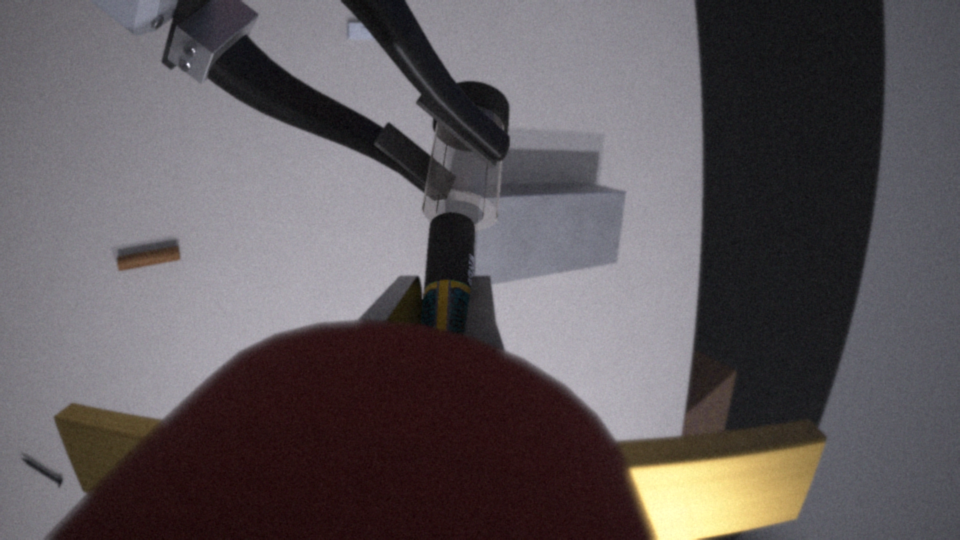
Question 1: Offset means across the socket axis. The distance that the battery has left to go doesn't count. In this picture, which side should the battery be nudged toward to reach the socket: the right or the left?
It should be nudged toward the right.
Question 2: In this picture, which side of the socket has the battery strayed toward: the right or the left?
It has strayed toward the left.
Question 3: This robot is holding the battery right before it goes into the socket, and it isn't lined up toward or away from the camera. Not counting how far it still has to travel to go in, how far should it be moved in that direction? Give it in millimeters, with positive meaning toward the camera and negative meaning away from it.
+3.0 mm
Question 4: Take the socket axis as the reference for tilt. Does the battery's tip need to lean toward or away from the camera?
It needs to lean toward the camera.
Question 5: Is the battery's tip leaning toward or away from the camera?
It's leaning away from the camera.
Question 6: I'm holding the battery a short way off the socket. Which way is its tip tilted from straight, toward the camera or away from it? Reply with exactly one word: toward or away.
away
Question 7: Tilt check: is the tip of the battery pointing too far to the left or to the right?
left
